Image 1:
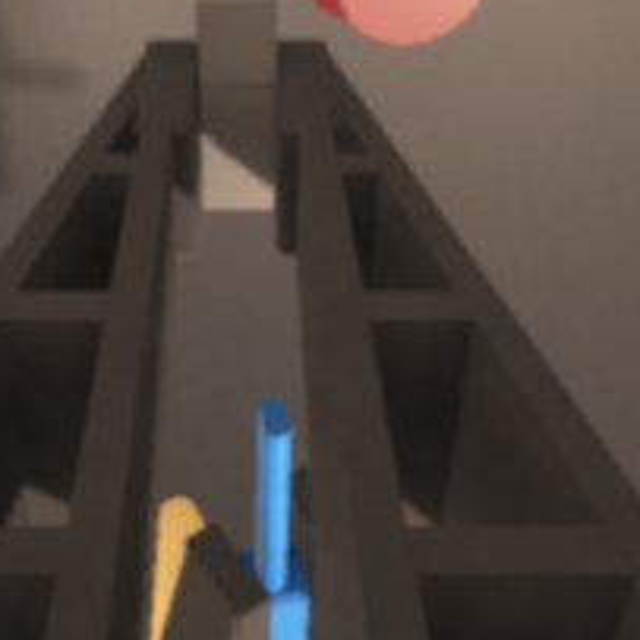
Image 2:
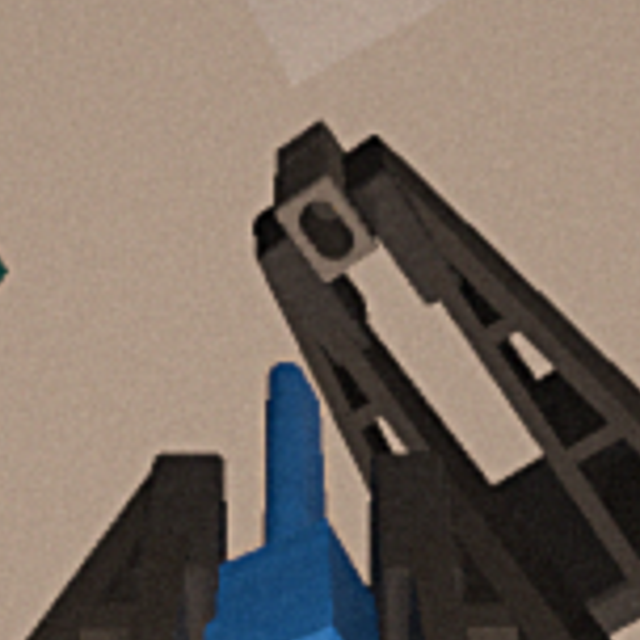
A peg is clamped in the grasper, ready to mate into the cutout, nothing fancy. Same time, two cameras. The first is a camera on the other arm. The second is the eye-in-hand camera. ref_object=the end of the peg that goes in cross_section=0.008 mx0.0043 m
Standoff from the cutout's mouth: 45.2 mm
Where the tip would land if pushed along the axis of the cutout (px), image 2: (290, 254)
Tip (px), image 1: (275, 416)

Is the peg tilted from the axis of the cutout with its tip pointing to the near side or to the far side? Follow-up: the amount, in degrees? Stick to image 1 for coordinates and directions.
0°

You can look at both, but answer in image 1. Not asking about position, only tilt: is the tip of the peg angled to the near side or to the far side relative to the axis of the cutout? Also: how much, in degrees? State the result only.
0°
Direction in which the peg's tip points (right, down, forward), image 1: [0.00, -0.84, -0.54]
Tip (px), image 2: (293, 392)
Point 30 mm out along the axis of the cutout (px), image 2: (333, 312)

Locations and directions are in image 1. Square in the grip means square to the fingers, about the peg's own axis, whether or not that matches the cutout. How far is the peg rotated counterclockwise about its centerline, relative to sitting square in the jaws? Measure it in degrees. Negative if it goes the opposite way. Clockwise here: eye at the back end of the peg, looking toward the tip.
+27
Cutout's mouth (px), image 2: (326, 230)
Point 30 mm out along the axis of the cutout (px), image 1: (236, 345)
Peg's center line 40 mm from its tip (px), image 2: (297, 588)

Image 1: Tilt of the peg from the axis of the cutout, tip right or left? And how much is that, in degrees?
0°
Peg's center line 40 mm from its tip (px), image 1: (270, 572)
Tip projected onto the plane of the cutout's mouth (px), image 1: (281, 180)
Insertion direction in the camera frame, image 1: [0.00, -0.84, -0.54]
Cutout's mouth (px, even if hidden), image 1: (236, 180)

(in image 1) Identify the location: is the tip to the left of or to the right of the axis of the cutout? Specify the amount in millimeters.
Right, 6.0 mm

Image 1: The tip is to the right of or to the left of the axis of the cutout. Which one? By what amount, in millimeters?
Right, 6.0 mm

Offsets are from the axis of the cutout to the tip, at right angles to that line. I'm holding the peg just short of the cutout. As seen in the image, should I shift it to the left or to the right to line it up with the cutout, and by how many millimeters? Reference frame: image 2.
To the right, 5.1 mm

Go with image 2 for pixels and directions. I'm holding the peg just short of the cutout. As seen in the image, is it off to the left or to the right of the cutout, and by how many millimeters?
To the left, 5.1 mm

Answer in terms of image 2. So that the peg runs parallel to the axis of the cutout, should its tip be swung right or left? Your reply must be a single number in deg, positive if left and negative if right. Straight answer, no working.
0
